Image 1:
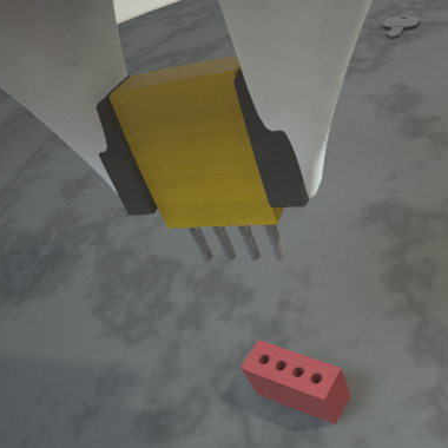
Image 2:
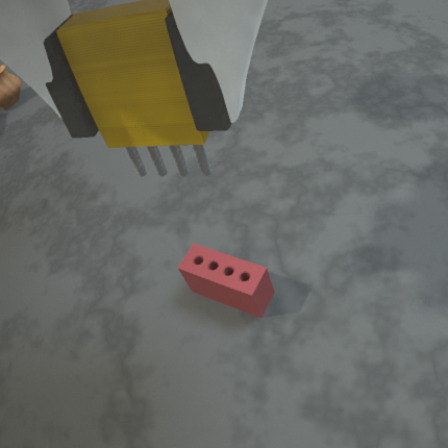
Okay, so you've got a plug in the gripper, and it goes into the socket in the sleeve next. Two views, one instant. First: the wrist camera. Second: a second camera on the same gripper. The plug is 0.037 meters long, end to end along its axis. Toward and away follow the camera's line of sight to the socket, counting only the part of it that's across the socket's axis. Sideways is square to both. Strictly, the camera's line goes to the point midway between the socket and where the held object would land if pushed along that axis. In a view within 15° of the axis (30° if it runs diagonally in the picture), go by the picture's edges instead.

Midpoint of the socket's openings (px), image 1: (289, 368)
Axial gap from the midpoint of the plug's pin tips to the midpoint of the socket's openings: 37.2 mm
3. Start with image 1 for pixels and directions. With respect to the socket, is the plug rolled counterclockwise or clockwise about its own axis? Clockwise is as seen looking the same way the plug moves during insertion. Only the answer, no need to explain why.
Counterclockwise
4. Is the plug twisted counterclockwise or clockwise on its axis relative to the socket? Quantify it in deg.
17° counterclockwise
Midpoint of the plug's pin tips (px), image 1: (243, 256)
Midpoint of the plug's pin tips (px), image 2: (173, 173)
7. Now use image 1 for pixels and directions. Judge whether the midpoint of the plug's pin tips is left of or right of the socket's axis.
Right
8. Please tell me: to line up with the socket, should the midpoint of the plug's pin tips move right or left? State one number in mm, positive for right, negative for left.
-1.0
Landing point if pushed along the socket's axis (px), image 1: (292, 366)
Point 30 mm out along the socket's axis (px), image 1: (249, 285)
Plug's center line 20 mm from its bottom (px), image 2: (143, 95)
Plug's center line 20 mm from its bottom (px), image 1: (208, 168)
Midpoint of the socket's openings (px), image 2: (220, 268)
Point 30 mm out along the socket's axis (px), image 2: (187, 194)
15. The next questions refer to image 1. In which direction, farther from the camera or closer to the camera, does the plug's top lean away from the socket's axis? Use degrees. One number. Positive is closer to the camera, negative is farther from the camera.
0
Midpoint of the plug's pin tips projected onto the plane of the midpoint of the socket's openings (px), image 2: (217, 269)
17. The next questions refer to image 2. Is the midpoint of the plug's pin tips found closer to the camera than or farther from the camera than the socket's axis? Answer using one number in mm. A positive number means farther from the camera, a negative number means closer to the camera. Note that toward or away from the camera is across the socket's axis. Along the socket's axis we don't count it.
-0.1
